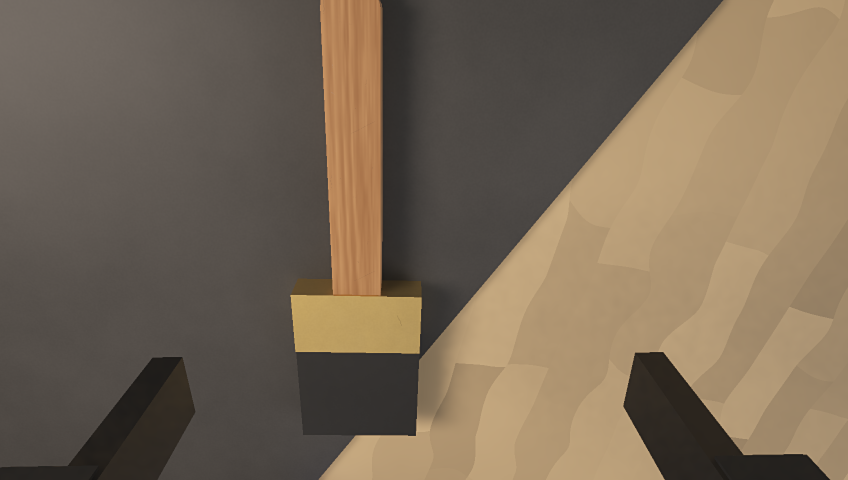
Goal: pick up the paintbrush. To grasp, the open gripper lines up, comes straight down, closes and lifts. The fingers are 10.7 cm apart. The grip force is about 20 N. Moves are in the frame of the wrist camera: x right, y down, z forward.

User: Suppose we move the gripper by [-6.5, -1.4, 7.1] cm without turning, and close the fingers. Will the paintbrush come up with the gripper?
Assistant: No.
